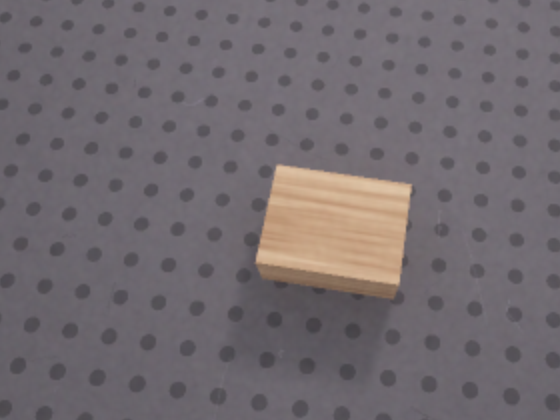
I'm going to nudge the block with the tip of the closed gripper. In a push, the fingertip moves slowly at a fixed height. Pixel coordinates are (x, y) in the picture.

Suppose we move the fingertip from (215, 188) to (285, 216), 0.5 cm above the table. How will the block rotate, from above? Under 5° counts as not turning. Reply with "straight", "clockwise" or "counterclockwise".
straight
